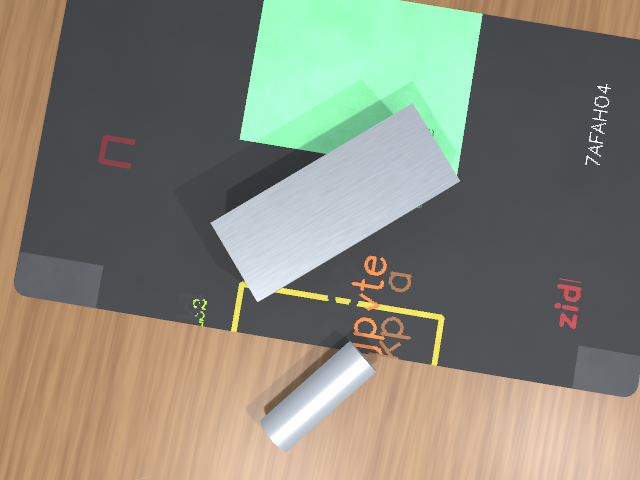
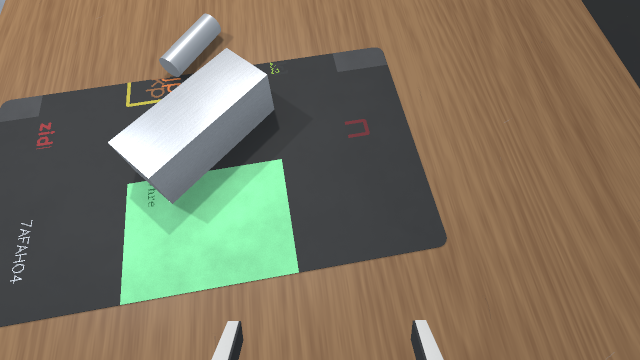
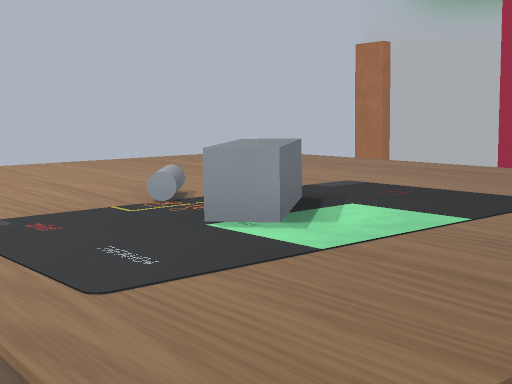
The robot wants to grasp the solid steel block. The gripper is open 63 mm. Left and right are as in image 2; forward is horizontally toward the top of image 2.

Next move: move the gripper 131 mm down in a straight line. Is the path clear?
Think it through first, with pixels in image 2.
Path of the gripper's tip: [326, 330] to [326, 347]
Height above the table: 184 mm to 53 mm
Nothing is in the way.
Answer: Yes.
